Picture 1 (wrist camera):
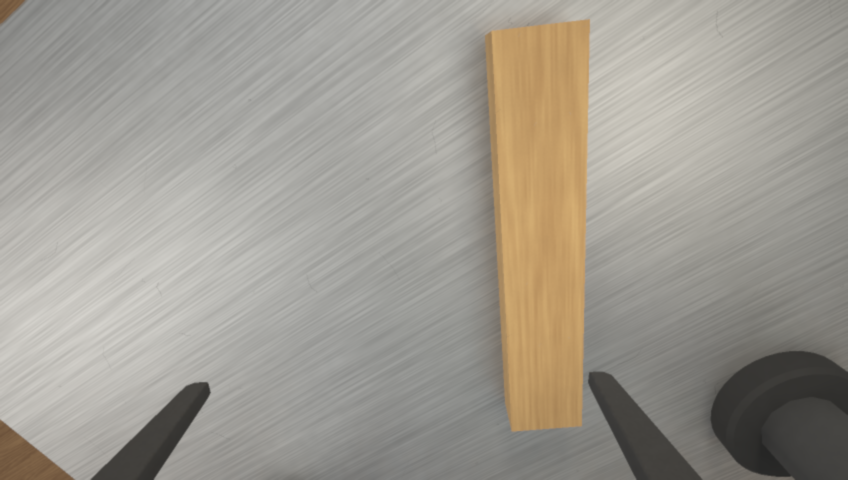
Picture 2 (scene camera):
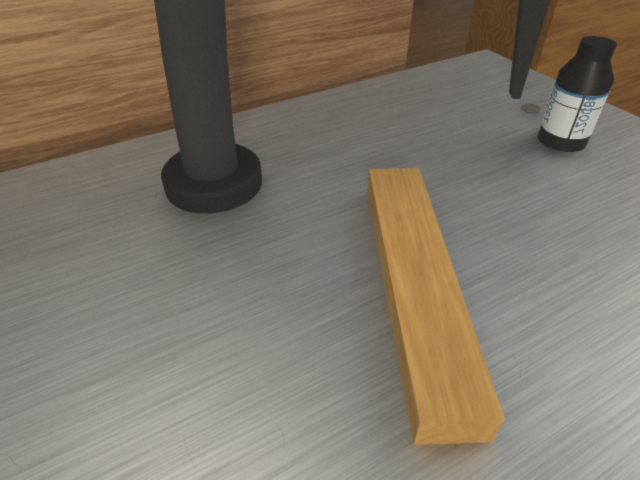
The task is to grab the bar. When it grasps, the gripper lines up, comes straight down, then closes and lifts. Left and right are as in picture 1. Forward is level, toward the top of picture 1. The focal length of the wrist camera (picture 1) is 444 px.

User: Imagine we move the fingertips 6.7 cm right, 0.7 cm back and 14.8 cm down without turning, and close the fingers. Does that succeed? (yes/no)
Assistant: yes

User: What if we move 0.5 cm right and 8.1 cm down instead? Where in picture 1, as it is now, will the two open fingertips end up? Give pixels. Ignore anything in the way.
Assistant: (313, 257) and (533, 250)

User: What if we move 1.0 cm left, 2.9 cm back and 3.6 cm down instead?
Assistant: (242, 388) and (509, 381)

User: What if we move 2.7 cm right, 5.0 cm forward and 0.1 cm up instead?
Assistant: (303, 183) and (765, 166)

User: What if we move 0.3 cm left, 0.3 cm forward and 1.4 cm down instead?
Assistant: (222, 344) and (561, 335)

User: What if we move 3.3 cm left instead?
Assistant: (71, 386) and (446, 376)

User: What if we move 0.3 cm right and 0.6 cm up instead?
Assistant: (209, 405) and (610, 395)

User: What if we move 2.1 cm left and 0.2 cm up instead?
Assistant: (116, 393) and (499, 383)

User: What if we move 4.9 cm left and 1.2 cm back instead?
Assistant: (21, 427) and (380, 418)
